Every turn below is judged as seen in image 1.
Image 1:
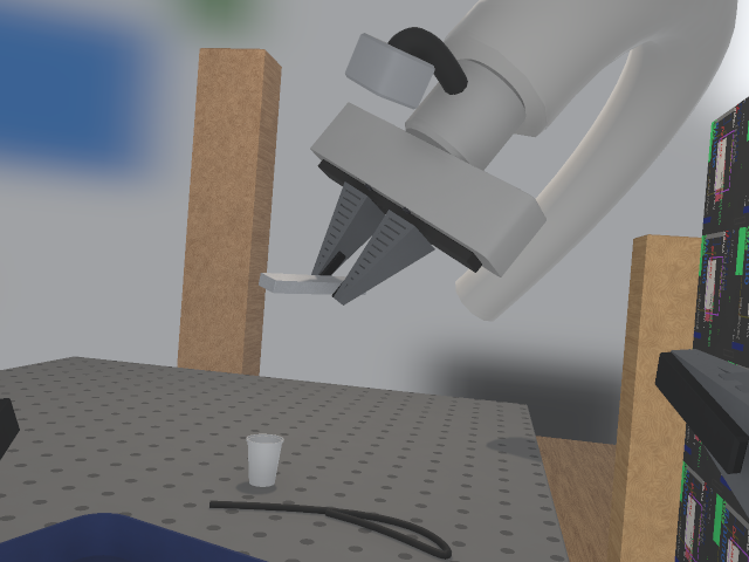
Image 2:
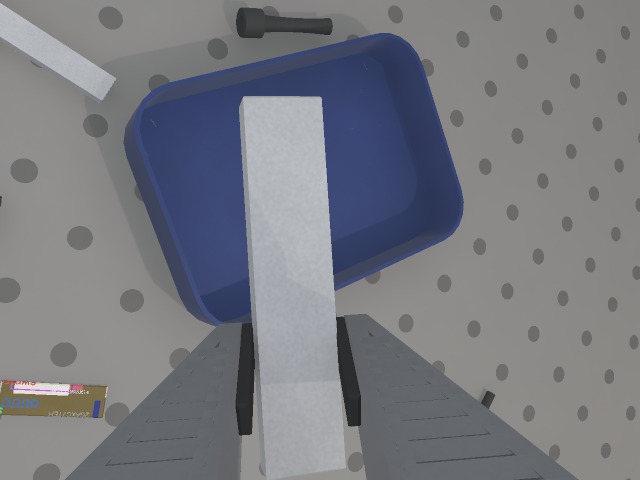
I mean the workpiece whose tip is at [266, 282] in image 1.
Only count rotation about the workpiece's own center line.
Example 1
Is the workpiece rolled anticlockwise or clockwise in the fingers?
Anticlockwise
